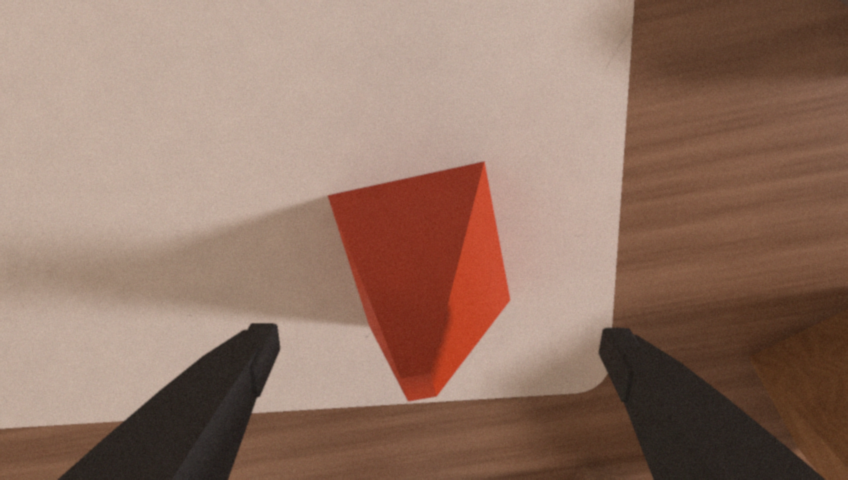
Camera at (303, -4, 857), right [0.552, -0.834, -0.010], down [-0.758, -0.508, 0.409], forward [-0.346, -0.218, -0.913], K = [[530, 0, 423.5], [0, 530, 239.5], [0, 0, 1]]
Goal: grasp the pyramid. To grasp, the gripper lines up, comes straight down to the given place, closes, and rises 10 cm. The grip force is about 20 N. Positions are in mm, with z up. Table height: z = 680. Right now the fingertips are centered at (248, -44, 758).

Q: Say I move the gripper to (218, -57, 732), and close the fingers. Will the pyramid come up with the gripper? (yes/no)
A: no

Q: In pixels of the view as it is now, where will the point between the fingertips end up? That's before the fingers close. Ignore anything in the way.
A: (416, 378)

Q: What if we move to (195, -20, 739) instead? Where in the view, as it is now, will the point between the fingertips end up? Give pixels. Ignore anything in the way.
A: (263, 389)

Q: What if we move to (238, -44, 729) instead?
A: (417, 303)
